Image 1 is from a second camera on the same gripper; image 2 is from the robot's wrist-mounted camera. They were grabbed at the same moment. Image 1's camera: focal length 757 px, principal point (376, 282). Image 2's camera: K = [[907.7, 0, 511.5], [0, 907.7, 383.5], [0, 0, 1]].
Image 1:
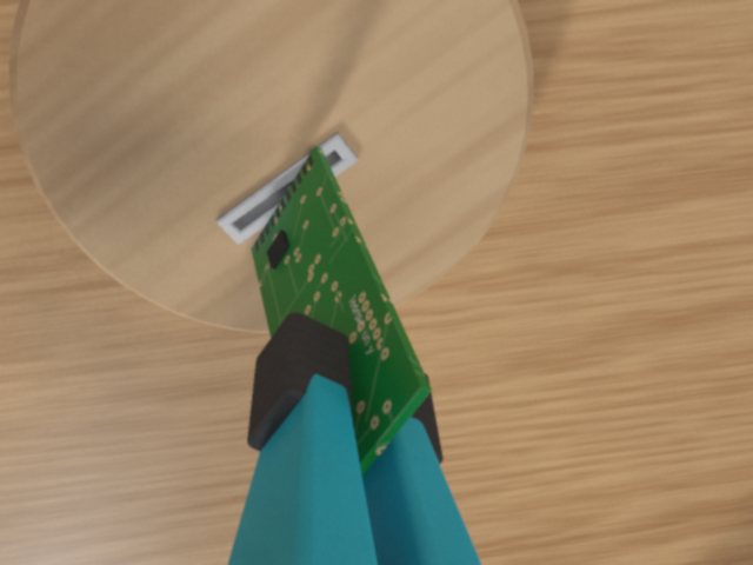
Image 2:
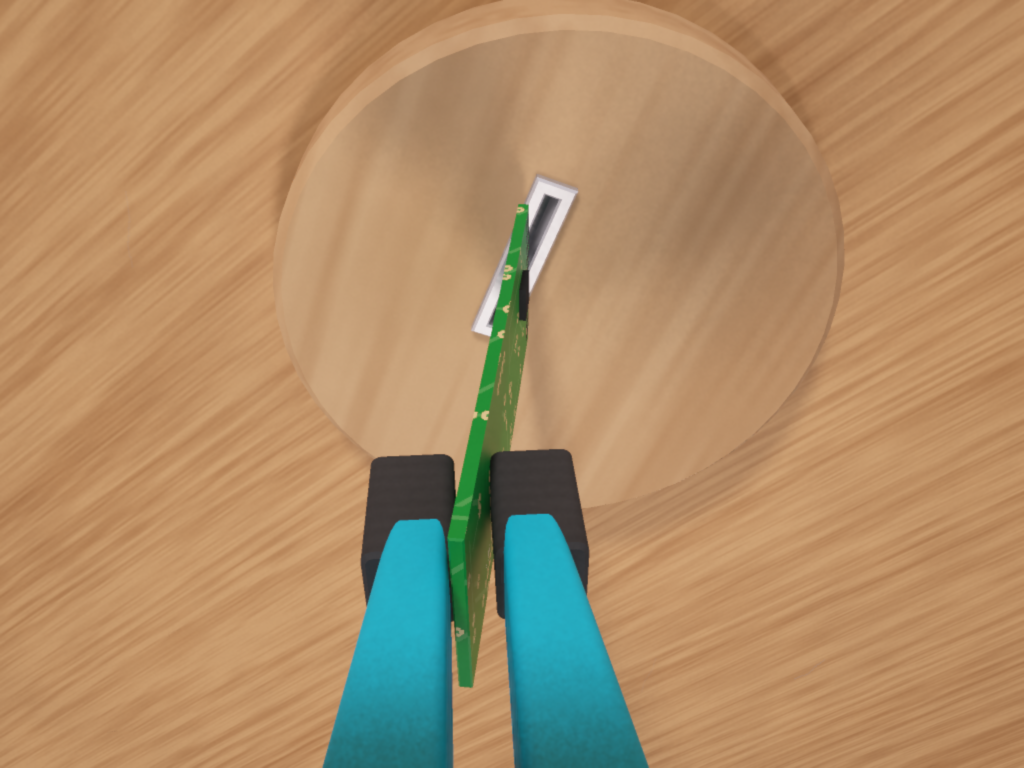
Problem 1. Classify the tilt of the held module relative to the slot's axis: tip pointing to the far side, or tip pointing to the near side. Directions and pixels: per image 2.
Near side
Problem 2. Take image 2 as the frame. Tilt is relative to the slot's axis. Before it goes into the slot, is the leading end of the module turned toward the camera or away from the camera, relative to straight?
toward
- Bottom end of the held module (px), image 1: (285, 199)
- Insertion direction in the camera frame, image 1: [-0.11, -0.54, 0.84]
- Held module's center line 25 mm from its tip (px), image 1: (308, 272)
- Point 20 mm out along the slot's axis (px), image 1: (288, 243)
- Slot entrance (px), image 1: (286, 192)
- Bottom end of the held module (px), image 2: (523, 273)
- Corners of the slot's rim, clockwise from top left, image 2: (545, 195), (559, 200), (501, 329), (488, 325)
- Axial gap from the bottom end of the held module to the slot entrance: 0.003 m
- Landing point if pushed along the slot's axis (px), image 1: (285, 193)
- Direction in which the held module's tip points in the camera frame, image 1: [-0.25, -0.56, 0.79]
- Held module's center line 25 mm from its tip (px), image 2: (506, 370)
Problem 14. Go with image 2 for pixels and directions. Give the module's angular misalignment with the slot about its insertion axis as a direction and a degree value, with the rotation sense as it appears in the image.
anticlockwise 21 deg
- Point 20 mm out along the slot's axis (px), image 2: (527, 334)
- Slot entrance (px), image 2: (522, 265)
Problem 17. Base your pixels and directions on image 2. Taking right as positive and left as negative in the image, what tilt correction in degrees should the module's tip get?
-8°
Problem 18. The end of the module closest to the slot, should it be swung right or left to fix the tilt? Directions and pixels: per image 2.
It should be swung left.
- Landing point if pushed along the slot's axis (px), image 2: (522, 264)
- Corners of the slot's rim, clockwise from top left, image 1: (232, 224), (335, 150), (342, 159), (240, 232)
